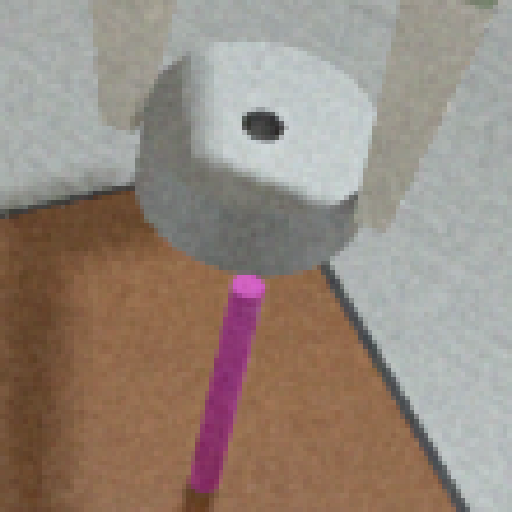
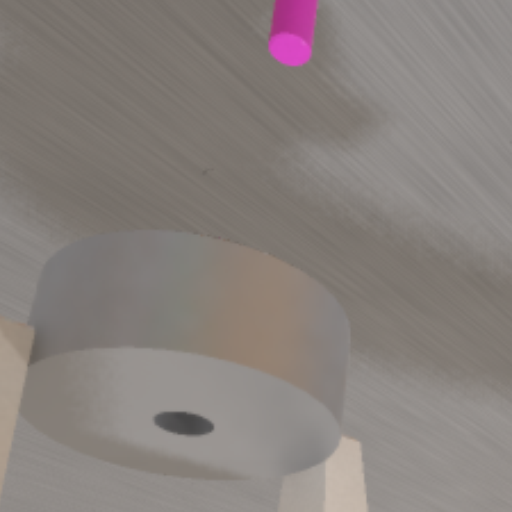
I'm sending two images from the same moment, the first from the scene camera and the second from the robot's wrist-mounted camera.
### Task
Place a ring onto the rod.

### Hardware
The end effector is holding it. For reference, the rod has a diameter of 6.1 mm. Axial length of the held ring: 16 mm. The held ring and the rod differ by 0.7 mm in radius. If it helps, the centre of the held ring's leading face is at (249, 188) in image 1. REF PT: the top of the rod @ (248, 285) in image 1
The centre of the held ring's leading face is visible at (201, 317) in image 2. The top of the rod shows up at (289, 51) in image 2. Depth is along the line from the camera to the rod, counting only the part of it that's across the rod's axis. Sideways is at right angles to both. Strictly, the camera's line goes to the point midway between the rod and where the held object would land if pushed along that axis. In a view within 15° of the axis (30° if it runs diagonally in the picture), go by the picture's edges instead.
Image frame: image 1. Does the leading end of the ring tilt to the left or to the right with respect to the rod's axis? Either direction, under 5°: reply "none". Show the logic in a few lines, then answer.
Leading end at (249, 188)
10 mm back along its center line: (257, 149)
If it were straight, that would be at (257, 149)
The difference has a component of 0.0 px to the right
At about 5.94 px/mm, that's 0.0 / 5.94 = 0.0 mm
Its back end leans asin(0.0 / 10) = 0° that way
Answer: none

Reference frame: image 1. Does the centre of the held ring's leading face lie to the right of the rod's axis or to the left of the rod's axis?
left

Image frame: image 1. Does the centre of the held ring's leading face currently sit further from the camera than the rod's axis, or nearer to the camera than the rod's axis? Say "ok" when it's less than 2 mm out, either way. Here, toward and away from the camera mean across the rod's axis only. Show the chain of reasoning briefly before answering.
Image 1: leading end at (249, 188), rod at (248, 285)
Image 2: leading end at (201, 317), rod at (289, 51)
Let g be the gap along the axis, d the offset away from image 1's camera, and s the offset to the right in image 1
s ≈ -3.5 mm
In image 1 it looks 16.3 mm out along the axis: 0.66 g + 0.75 d = 16.3
In image 2 it looks 36.2 mm out along the axis: 0.71 g - 0.68 d + 0.17 s = 36.2
Solving: g = 39.4 mm, d = -13.0 mm
Answer: nearer
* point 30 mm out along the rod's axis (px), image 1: (273, 176)
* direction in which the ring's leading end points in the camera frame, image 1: [-0.02, 0.69, 0.72]
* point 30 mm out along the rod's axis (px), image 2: (265, 220)
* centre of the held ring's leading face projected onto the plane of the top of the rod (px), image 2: (238, 96)
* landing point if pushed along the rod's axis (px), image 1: (217, 332)

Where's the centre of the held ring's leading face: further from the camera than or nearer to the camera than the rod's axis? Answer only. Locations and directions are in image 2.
further
